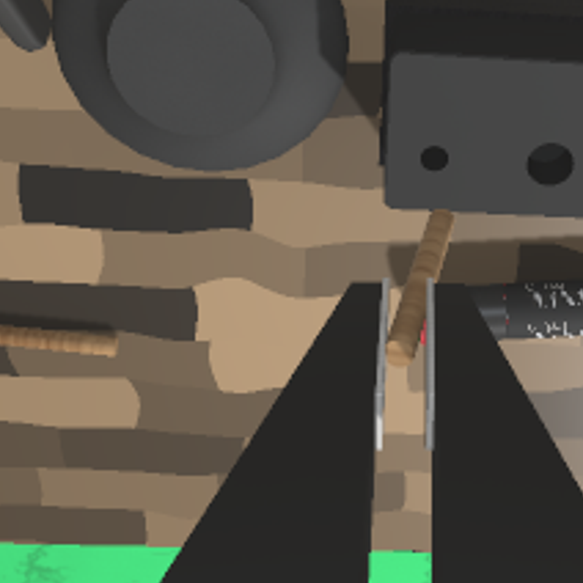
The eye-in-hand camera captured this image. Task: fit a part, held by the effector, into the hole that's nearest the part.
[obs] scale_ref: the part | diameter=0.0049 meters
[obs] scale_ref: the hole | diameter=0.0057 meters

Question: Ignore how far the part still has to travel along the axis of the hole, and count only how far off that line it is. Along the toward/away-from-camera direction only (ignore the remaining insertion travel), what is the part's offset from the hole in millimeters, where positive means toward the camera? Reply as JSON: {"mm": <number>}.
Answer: {"mm": -2.0}
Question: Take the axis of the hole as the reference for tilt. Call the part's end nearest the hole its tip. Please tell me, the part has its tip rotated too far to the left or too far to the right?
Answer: Too far to the right.
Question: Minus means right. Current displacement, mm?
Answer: -1.2 mm
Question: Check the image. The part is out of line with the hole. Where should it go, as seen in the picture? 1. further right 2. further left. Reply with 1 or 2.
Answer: 2
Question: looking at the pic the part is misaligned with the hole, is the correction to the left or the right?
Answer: to the left
